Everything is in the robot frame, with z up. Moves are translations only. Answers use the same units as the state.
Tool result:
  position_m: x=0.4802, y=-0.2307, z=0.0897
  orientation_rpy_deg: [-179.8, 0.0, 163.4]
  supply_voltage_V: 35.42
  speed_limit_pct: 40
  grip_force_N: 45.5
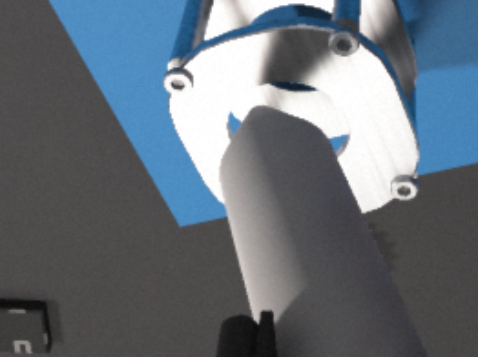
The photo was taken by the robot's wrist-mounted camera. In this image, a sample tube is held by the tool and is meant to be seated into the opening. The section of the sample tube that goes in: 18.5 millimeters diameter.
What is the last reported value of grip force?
45.5 N
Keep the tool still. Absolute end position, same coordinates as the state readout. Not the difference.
x=0.4802, y=-0.2307, z=0.0897
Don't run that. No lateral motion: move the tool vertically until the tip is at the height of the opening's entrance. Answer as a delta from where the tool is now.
x=0.0000, y=0.0000, z=-0.0023
